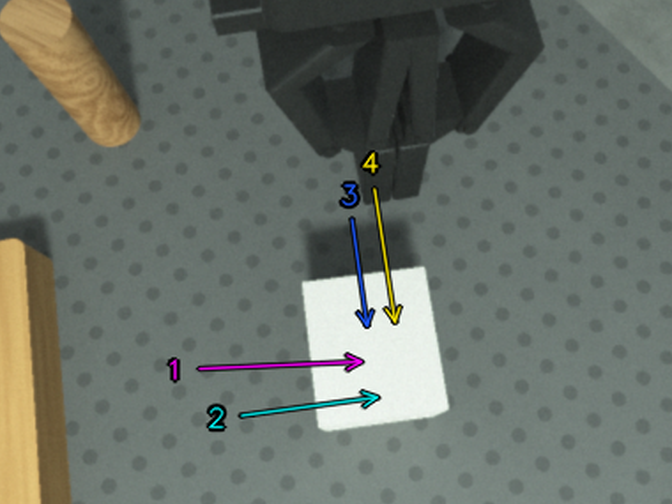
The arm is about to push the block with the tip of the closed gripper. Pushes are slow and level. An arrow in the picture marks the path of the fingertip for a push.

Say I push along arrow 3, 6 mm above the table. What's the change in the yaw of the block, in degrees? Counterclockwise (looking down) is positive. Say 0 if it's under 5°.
0
